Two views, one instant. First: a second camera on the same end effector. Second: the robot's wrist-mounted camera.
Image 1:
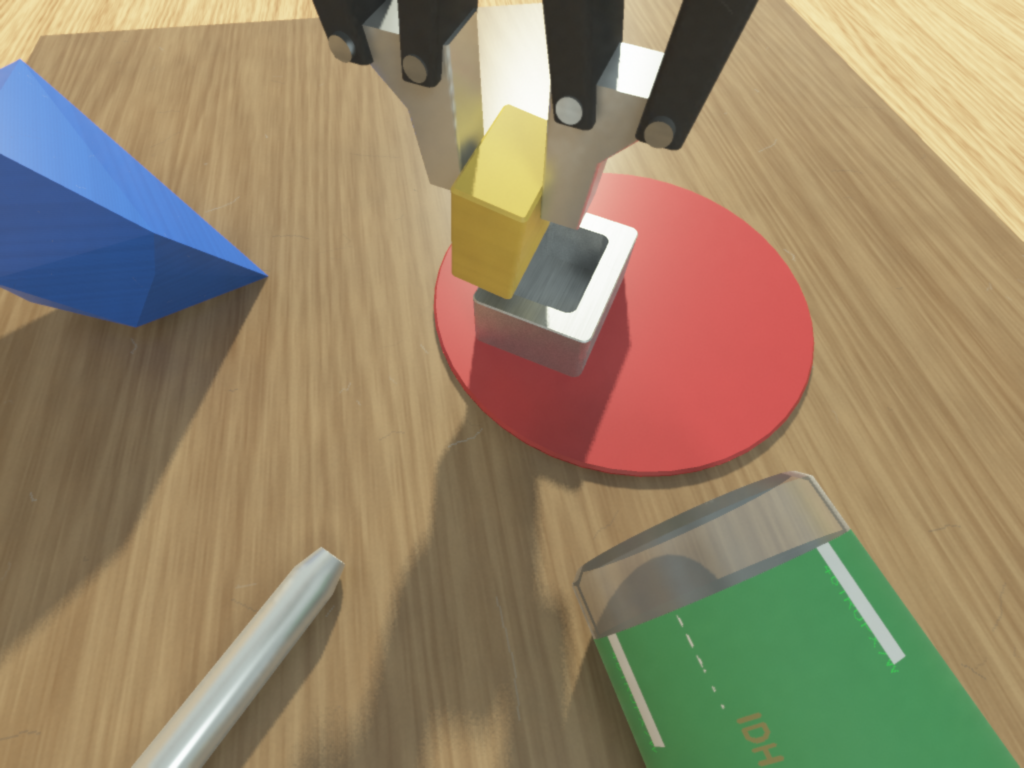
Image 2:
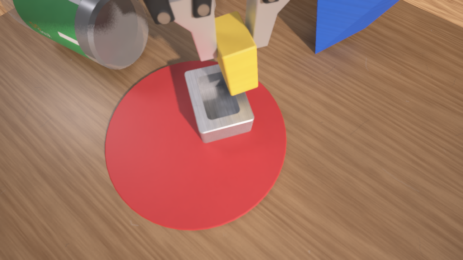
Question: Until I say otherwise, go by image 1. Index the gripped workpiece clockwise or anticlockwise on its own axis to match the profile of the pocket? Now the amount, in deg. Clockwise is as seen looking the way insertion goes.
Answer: Clockwise, 1.3°

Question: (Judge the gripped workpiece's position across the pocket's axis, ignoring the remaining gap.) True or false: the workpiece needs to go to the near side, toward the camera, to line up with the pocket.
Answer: False

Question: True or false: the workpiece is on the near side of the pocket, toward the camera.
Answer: True

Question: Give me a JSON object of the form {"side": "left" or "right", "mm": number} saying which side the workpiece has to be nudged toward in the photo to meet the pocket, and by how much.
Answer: {"side": "right", "mm": 16.4}

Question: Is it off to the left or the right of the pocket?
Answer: left

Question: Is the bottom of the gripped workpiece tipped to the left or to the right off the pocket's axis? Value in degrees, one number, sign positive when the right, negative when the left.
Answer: -5.4

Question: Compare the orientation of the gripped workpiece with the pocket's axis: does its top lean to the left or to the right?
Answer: Right

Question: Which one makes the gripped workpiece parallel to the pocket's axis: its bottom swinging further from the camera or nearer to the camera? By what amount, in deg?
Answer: Nearer, 7.9°

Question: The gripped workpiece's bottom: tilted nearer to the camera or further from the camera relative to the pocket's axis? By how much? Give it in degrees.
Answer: Further, 7.9°
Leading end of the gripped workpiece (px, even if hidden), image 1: (502, 248)
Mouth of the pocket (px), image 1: (559, 262)
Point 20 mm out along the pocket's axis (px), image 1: (568, 205)
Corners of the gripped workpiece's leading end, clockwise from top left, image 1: (496, 201), (547, 223), (508, 299), (453, 274)
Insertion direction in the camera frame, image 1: [-0.03, 0.49, 0.87]
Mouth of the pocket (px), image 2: (217, 94)
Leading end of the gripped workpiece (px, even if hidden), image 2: (237, 74)
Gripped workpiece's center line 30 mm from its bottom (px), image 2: (230, 34)
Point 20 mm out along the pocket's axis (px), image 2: (216, 74)
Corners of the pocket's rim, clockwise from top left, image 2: (196, 77), (226, 70), (241, 112), (208, 120)
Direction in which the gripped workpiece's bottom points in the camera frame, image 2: [0.14, 0.42, 0.89]
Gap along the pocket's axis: 5.6 mm
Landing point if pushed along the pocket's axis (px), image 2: (236, 79)
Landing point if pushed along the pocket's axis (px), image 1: (501, 262)

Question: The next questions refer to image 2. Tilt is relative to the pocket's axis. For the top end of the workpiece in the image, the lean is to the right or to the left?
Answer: left

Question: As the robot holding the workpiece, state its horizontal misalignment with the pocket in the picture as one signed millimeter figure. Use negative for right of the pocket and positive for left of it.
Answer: -12.2 mm
